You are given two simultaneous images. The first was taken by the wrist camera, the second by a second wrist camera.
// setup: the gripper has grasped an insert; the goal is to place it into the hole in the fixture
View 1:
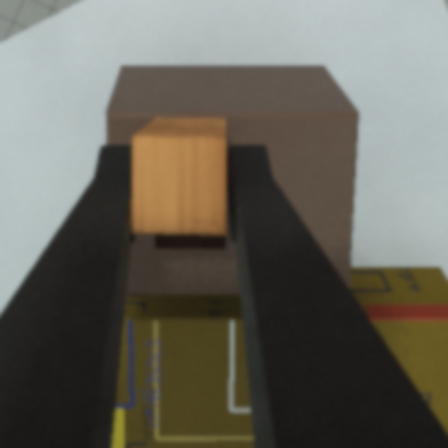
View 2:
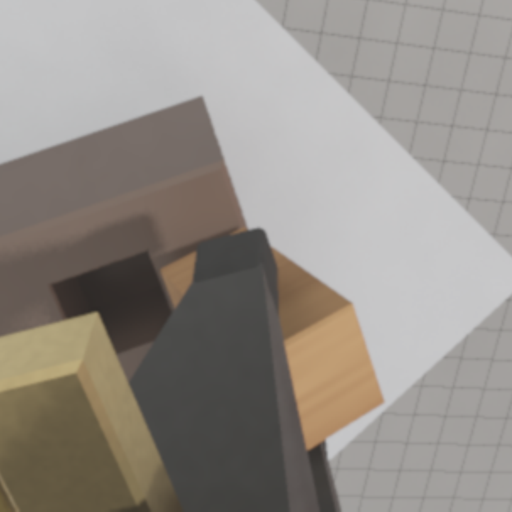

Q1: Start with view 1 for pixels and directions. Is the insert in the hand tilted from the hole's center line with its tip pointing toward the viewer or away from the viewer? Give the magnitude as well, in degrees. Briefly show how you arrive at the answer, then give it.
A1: Tip at [191, 153]
30 mm back along its center line: [183, 173]
If it were straight, that would be at [192, 213]
The difference has a component of 36.8 px toward the viewer
At about 4.3 px/mm, that's 36.8 / 4.3 = 8.6 mm
Its rear end leans asin(8.6 / 30) = 17° that way, so its tip points away from the viewer
Answer: Away, 17 degrees
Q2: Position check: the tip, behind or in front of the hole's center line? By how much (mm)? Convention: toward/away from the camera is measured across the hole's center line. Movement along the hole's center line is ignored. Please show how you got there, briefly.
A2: View 1: tip at [191, 153], hole at [189, 216]
View 2: tip at [217, 287], hole at [117, 310]
Let g be the gap along the axis, d the offset away from view 1's camera, and s the offset to the right in view 1
s ≈ 0.7 mm
In view 1 it looks -15.6 mm out along the axis: 0.5 g + 0.87 d = -15.6
In view 2 it looks 19.3 mm across the axis (right is positive): -0.93 d + 0.36 s = 19.3
Solving: g = 4.4 mm, d = -20.5 mm
Answer: In front, 20.5 mm
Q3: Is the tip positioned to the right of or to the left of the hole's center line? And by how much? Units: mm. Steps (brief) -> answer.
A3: Tip at [191, 153], hole at [189, 216]
Gap along the axis ≈ 4.3 mm
Pushed straight in, it lands at [190, 146]
Its miss has a component of 2.5 px to the right
Scale that way ≈ 3.68 px/mm
Offset = 2.5 / 3.68 = 0.7 mm
Answer: Right, 0.7 mm
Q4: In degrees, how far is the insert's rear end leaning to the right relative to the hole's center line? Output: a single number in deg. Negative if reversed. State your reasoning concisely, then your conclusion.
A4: Tip at [191, 153]
30 mm back along its center line: [183, 173]
If it were straight, that would be at [192, 213]
The difference has a component of 8.4 px to the left
At about 4.65 px/mm, that's 8.4 / 4.65 = 1.8 mm
Its rear end leans asin(1.8 / 30) = 3° that way, so its tip points to the right
Answer: -3
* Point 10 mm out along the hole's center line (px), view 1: [190, 236]
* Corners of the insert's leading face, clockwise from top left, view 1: [158, 119], [224, 120], [223, 187], [158, 186]
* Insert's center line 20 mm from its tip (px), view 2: [257, 325]
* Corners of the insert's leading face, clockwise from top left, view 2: [162, 269], [241, 230], [268, 304], [192, 344]
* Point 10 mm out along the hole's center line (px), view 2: [116, 338]
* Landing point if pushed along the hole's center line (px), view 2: [214, 276]
